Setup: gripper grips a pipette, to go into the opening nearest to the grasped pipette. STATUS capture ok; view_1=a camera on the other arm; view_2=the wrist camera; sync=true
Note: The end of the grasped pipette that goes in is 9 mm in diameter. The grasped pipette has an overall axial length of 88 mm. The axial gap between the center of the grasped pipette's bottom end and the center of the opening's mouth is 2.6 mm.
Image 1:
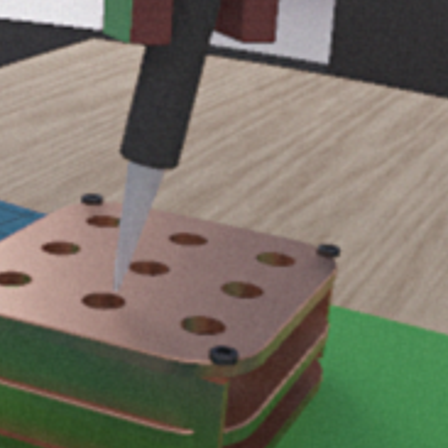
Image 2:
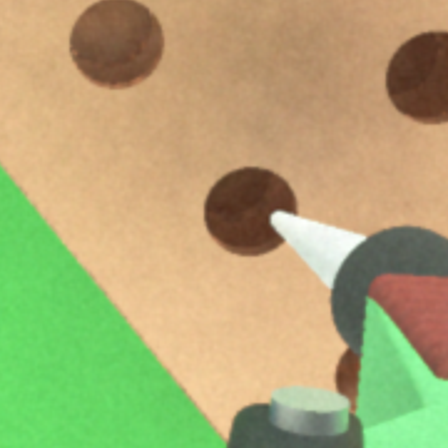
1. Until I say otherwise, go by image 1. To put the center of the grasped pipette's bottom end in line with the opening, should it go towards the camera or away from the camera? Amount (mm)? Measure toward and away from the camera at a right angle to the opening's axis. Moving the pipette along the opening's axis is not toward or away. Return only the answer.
towards, 1.0 mm

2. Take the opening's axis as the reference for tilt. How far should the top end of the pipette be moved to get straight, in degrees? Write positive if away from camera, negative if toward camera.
-5°

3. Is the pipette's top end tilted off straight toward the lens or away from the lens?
Away from the lens, 5 degrees.

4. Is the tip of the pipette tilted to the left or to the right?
The tip is tilted to the left.

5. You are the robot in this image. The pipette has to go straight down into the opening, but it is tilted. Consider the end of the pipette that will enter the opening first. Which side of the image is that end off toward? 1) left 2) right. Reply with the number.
1

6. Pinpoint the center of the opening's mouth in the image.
(103, 301)

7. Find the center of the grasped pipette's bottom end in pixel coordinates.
(115, 290)

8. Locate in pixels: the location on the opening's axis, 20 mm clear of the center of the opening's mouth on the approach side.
(107, 222)

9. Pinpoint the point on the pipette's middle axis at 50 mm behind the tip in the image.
(166, 88)

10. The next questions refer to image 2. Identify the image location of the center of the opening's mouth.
(250, 211)

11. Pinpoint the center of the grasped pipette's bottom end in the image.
(278, 219)

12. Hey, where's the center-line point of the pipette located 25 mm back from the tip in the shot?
(366, 274)

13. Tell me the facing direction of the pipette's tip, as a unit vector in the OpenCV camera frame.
[-0.09, -0.20, 0.98]

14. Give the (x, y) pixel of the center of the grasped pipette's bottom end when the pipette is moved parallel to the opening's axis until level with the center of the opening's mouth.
(274, 214)

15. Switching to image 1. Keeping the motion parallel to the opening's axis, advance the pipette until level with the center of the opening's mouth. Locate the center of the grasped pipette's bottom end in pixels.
(114, 300)
